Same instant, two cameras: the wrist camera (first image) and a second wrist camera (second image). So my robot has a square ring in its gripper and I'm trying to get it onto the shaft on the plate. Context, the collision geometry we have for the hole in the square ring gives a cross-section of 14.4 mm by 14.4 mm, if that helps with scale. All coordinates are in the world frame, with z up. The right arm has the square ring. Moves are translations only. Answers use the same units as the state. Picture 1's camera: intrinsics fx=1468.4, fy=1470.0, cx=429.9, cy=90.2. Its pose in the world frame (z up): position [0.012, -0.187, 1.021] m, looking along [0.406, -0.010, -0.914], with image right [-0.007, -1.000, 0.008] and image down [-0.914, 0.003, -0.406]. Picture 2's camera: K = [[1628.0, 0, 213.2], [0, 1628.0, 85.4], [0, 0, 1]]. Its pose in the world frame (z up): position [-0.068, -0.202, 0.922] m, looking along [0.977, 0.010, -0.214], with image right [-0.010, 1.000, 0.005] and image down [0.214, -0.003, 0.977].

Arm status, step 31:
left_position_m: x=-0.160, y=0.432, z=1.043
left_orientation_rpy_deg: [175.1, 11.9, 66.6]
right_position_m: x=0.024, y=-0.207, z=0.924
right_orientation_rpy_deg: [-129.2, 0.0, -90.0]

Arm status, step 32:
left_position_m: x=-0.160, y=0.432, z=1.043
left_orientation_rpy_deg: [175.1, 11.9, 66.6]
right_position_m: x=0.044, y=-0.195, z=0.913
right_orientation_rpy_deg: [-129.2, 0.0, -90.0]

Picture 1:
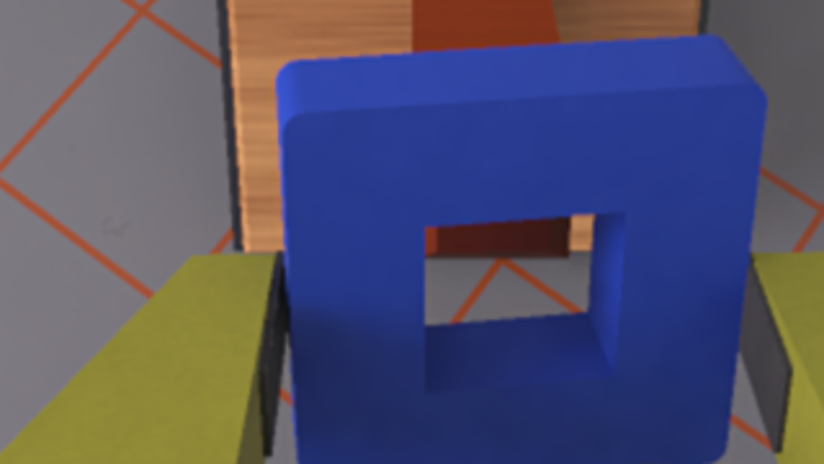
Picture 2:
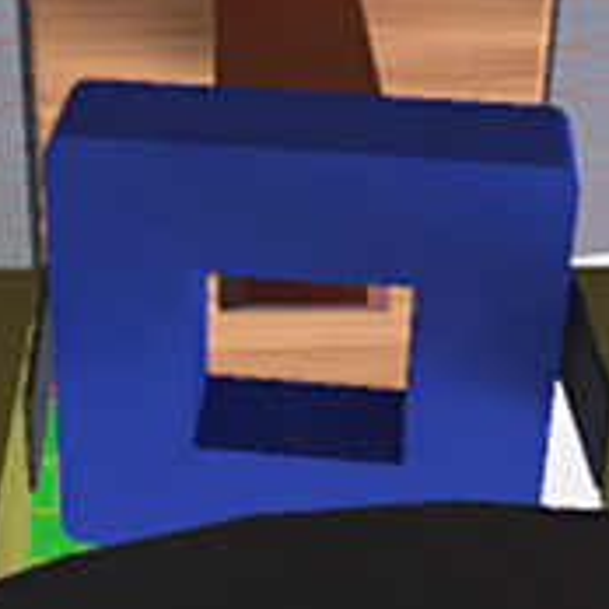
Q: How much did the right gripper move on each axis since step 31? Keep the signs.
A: x=0.020, y=0.012, z=-0.011
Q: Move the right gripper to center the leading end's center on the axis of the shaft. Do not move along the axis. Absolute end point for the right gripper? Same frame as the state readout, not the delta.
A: x=0.044, y=-0.195, z=0.913
